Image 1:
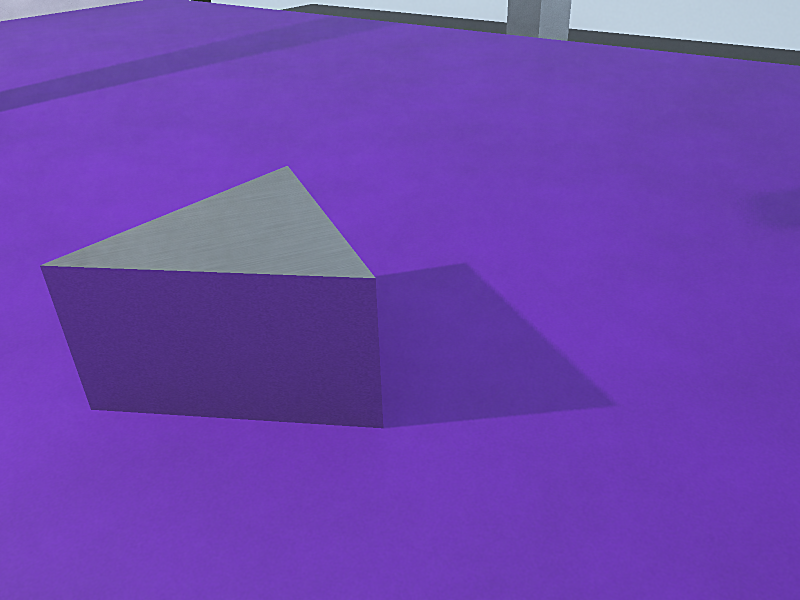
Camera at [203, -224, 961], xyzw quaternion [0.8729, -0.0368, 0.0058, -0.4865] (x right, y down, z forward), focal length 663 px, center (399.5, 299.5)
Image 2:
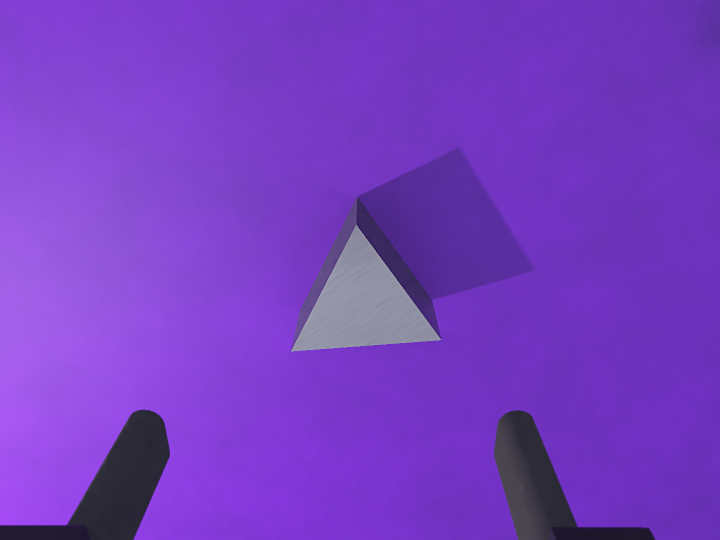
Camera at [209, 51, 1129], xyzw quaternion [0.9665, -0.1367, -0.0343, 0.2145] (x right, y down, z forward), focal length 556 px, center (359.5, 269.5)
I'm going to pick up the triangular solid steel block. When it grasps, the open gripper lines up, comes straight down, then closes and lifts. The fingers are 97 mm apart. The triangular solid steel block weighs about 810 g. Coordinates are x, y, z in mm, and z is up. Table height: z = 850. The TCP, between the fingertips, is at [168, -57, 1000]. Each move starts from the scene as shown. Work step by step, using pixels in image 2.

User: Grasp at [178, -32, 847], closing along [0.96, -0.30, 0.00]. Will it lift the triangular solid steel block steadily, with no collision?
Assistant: Open fingertips: [258, 192] and [442, 195]
Their height above the table: -3 mm
Way in: a finger hits the table at [448, 182].
Answer: No

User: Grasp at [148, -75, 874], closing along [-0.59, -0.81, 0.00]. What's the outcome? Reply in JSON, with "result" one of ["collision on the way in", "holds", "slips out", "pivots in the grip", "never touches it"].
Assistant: Open fingertips: [290, 374] and [349, 219]
Their height above the table: 24 mm
Way in: a finger hits the triangular solid steel block at [352, 231].
Answer: {"result": "collision on the way in"}
